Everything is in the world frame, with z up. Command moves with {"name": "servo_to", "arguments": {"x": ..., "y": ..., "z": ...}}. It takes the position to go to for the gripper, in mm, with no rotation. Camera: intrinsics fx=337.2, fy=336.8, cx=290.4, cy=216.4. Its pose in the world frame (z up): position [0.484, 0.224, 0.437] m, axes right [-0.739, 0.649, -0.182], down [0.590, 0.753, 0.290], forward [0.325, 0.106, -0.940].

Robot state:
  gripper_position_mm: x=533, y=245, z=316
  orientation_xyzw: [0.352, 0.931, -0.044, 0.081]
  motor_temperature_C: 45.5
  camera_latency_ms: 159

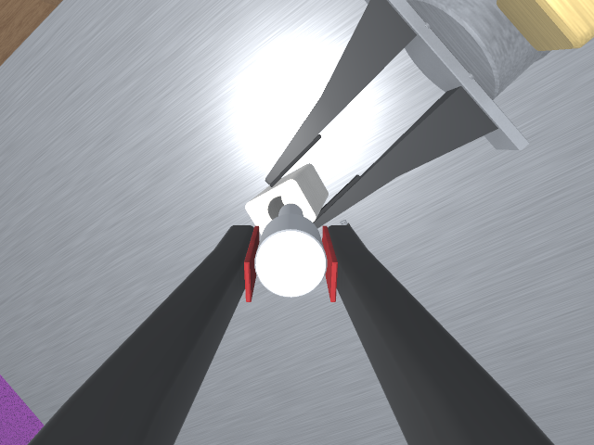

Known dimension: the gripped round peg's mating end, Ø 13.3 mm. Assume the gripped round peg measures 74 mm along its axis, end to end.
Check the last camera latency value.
159 ms
